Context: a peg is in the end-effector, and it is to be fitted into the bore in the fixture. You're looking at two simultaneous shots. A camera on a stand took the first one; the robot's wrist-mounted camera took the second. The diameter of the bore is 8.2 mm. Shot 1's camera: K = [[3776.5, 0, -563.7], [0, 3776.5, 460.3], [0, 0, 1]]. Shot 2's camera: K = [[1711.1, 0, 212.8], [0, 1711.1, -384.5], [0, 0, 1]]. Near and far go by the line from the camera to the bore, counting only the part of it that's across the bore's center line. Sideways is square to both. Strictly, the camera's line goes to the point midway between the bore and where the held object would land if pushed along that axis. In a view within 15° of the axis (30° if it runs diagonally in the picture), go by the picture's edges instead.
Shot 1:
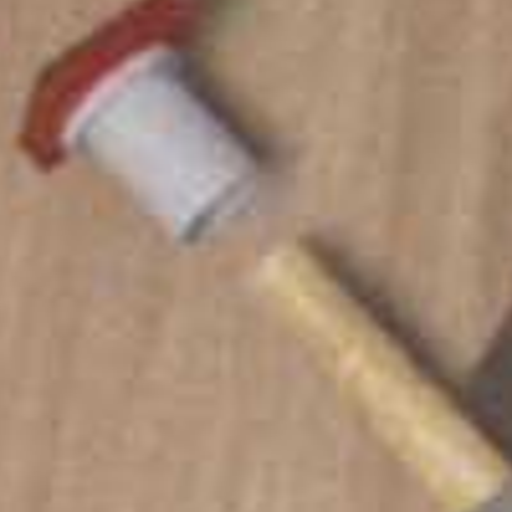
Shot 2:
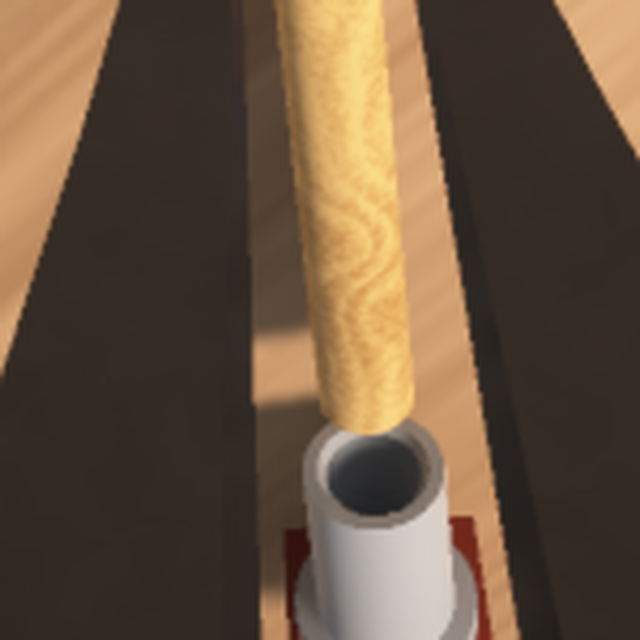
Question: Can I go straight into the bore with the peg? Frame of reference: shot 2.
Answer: Yes. It's lined up and straight, so slide it straight in.
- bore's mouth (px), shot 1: [221, 208]
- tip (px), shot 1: [272, 262]
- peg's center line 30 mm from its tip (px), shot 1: [461, 468]
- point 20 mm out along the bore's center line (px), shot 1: [345, 342]
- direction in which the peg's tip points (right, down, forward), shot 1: [-0.60, -0.74, 0.31]
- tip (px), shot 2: [366, 395]
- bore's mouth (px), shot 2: [373, 468]
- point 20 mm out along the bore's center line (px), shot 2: [356, 286]
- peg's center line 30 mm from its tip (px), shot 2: [338, 103]
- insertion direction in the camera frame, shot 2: [0.11, 0.92, 0.38]
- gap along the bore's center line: 8 mm
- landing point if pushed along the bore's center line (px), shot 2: [373, 468]
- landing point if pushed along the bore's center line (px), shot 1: [222, 207]
